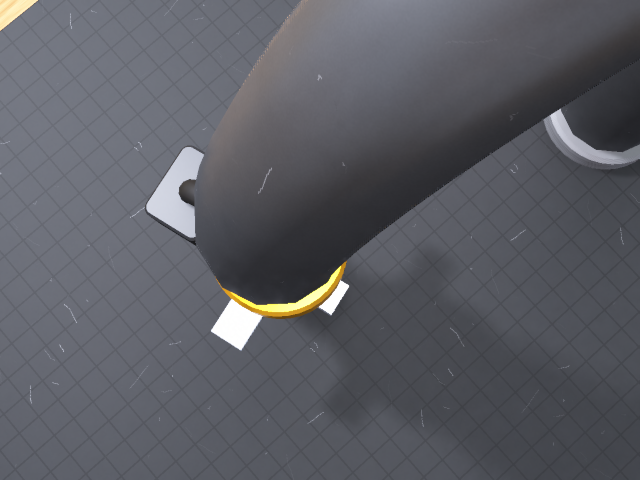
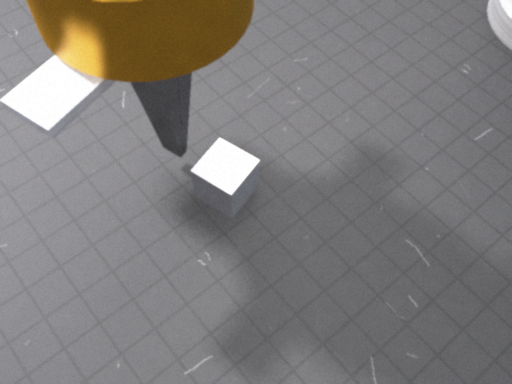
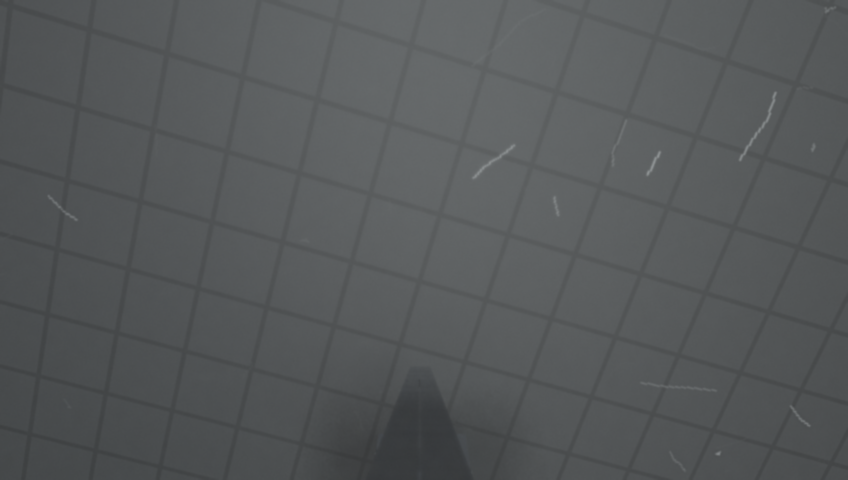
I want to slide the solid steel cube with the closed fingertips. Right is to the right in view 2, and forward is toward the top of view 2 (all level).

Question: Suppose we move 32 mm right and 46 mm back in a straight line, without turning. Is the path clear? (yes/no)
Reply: no
